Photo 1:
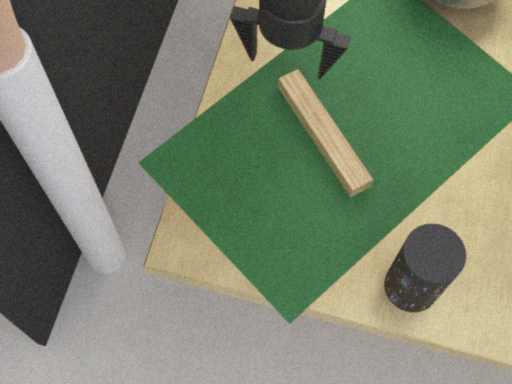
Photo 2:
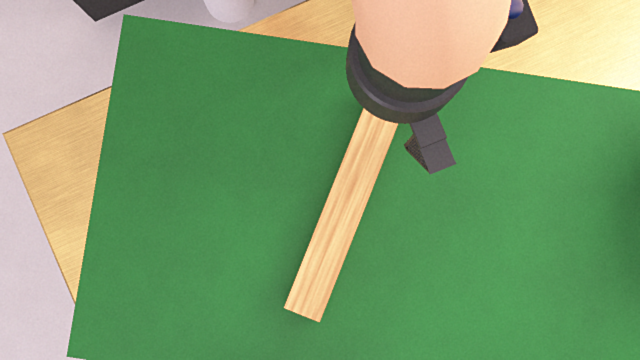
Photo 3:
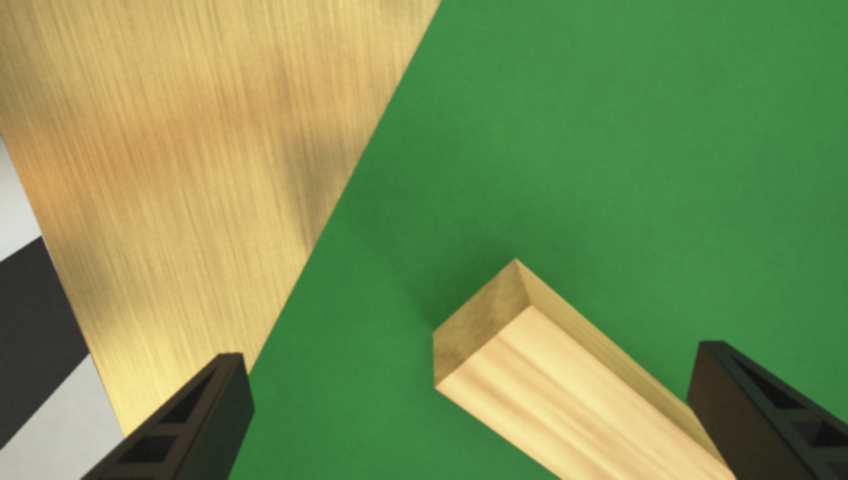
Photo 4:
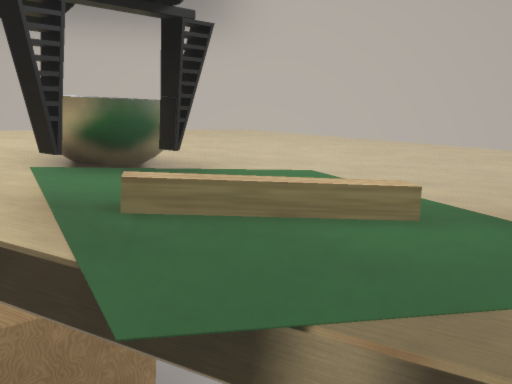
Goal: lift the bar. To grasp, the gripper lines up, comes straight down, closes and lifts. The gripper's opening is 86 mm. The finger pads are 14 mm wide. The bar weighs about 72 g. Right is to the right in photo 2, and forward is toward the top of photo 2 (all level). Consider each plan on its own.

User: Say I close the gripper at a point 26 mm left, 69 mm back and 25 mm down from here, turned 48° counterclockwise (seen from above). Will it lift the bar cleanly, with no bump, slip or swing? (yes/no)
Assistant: yes

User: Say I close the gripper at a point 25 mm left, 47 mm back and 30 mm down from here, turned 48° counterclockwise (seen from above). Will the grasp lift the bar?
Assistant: Yes

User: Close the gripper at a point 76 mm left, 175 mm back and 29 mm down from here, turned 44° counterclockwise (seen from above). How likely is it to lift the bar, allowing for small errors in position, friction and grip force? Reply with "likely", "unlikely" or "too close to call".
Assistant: likely

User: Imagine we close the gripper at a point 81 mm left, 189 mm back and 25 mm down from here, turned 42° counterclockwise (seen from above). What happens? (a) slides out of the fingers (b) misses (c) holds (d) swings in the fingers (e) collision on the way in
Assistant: b

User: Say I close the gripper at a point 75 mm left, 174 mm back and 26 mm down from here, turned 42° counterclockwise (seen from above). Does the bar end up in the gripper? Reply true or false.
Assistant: true

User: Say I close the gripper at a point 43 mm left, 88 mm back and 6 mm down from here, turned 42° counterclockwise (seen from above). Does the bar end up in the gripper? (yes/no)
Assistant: no

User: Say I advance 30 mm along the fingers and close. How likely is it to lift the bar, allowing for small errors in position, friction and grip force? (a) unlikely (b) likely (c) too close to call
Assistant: a

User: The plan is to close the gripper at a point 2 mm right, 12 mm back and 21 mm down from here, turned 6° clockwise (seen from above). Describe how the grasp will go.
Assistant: It slips out as the fingers close.

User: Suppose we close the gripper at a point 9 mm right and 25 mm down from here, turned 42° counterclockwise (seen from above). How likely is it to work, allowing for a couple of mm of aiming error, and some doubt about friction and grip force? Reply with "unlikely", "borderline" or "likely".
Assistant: unlikely

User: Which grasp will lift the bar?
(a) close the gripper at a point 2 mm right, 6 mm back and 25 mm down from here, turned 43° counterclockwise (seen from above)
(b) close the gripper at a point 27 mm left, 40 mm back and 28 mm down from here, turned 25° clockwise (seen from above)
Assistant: (a)

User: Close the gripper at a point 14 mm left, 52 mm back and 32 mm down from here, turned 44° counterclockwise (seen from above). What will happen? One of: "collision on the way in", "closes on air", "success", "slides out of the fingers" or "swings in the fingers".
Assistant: success

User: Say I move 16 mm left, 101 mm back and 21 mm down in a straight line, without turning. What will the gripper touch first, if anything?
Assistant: The bar
